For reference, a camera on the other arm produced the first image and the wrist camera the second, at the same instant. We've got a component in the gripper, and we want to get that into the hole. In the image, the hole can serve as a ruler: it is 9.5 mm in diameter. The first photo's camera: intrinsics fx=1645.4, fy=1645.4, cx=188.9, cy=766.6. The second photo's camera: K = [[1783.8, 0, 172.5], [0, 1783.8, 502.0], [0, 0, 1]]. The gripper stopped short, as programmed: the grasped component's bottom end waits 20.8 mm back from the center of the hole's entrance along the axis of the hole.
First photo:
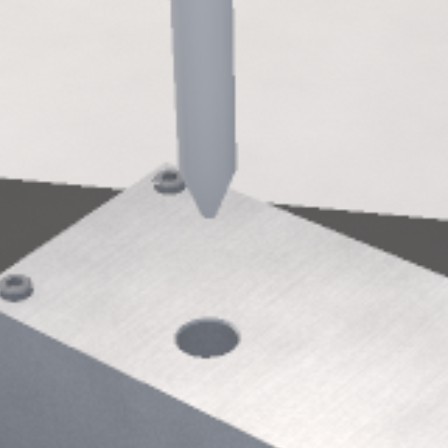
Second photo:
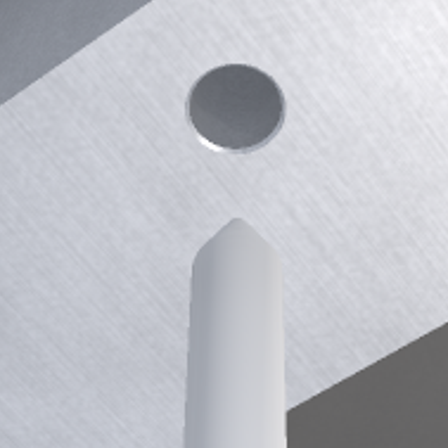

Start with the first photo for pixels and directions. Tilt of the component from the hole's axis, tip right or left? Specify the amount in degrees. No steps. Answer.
0°
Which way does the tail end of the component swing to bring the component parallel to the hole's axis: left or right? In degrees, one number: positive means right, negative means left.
0
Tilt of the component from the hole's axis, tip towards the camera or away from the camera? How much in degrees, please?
0°
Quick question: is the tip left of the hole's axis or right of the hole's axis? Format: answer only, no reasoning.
Right
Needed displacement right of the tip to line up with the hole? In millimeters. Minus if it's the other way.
-0.9
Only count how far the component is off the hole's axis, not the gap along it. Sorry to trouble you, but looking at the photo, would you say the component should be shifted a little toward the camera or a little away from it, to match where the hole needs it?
toward
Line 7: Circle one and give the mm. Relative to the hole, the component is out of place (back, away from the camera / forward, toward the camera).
Back, away from the camera, 0.6 mm
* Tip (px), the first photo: (209, 215)
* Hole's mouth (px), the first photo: (207, 337)
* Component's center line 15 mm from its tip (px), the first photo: (205, 118)
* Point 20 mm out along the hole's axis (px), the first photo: (203, 222)
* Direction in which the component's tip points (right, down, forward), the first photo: [0.04, 0.64, 0.77]
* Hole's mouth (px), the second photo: (235, 109)
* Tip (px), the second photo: (237, 227)
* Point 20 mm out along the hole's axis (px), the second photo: (233, 213)
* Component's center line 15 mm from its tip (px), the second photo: (236, 319)
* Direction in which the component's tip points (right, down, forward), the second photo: [0.03, -0.65, 0.76]
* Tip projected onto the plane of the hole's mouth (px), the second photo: (239, 118)
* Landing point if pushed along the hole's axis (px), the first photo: (213, 334)
